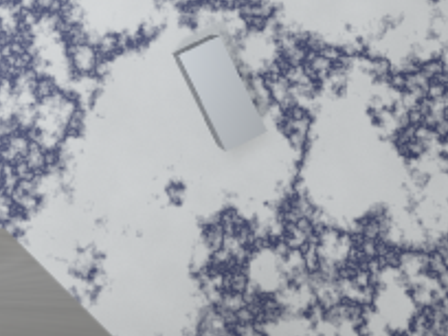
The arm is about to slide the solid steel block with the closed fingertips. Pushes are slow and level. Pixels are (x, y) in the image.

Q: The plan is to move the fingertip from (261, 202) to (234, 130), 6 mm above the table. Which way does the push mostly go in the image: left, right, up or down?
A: up

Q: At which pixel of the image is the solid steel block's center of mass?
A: (218, 91)

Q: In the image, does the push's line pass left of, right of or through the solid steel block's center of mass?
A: Through it

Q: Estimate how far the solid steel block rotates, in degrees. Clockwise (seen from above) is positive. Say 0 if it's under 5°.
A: 0
